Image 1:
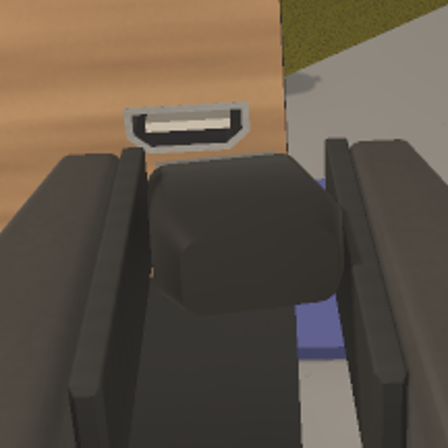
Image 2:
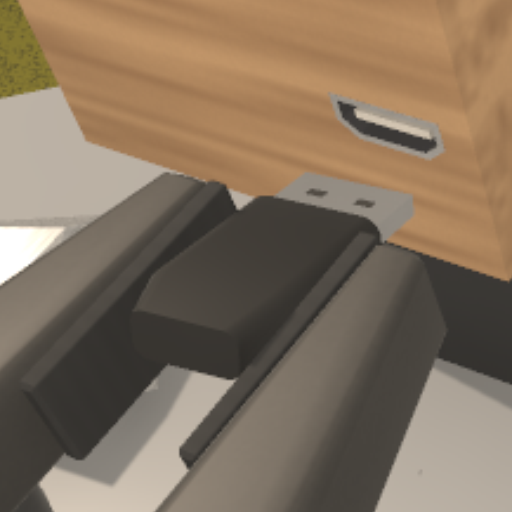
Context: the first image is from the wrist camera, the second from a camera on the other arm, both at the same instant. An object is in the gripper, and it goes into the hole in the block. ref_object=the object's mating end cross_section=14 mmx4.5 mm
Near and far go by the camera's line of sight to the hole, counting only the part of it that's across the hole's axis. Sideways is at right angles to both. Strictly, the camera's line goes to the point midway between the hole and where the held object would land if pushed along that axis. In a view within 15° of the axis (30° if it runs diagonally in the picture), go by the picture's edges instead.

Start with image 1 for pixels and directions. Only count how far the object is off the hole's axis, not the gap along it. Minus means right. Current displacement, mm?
-4.0 mm
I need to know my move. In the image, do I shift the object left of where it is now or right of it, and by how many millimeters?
Left of it, 4.0 mm
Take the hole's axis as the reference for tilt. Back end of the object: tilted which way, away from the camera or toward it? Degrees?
Toward the camera, 19°
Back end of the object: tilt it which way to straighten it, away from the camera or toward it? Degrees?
Away from the camera, 19°
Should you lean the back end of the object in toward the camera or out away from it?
away
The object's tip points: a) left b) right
a
